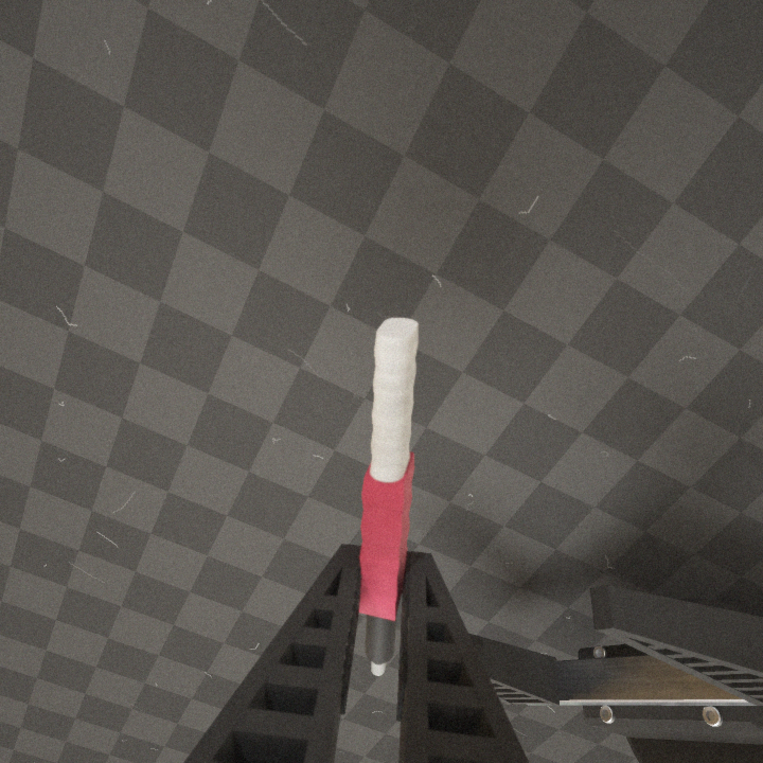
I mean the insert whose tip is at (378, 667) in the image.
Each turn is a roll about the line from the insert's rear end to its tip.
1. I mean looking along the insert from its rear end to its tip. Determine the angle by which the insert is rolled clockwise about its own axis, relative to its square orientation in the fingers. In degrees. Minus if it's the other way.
9
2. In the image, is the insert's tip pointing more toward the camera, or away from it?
away
